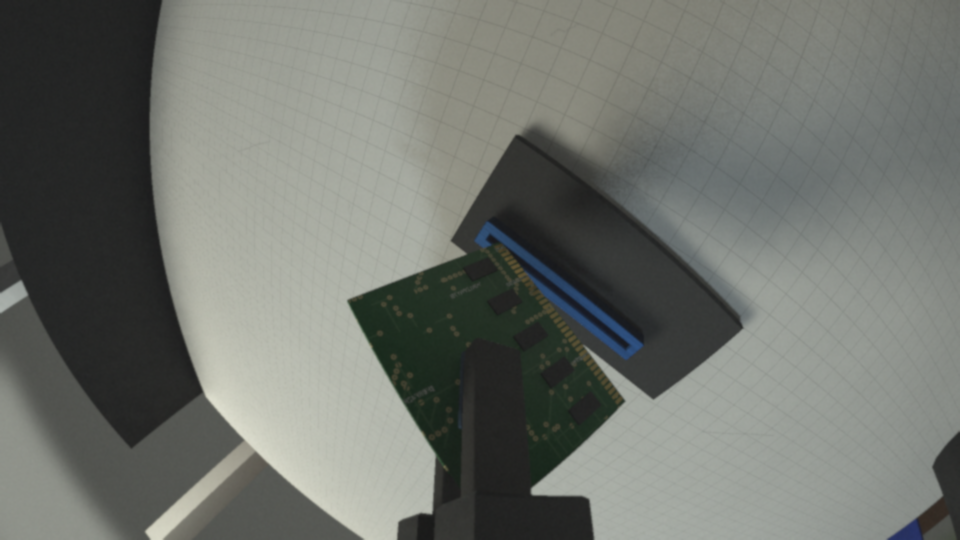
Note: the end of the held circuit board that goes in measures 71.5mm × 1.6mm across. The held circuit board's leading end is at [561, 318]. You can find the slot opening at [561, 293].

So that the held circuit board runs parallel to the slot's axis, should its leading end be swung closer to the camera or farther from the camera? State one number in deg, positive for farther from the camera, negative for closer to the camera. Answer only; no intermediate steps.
11

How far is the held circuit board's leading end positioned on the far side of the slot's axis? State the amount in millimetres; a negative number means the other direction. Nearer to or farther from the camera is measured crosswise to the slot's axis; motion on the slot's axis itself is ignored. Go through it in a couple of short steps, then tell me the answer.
Leading end at [561, 318], slot at [561, 293]
Gap along the axis ≈ 20.0 mm
Pushed straight in, it lands at [571, 292]
Its miss has a component of 4.6 px closer to the camera
Scale that way ≈ 2.25 px/mm
Offset = 4.6 / 2.25 = 2.0 mm
Answer: -2.0

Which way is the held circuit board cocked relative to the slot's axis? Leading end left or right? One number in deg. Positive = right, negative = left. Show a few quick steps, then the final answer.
Leading end at [561, 318]
50 mm back along its center line: [437, 392]
If it were straight, that would be at [515, 428]
The difference has a component of 90.7 px left
At about 4.03 px/mm, that's 90.7 / 4.03 = 22.5 mm
Its back end leans asin(22.5 / 50) = 27° that way, so its leading end points right
Answer: 27

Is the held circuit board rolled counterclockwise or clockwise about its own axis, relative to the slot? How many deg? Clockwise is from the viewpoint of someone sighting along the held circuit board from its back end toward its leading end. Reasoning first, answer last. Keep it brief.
Across its leading end, its midline runs from [502, 245] to [622, 398]
Matched to the slot, that would run from [503, 244] to [621, 398]
So it's rolled about 1° counterclockwise
Answer: Counterclockwise, 1°
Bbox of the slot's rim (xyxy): [488, 235, 629, 348]
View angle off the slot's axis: 29°
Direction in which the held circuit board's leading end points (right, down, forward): [0.78, -0.32, 0.53]
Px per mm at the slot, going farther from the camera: 2.2
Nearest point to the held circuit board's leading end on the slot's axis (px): [550, 319]
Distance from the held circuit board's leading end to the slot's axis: 4.0 mm
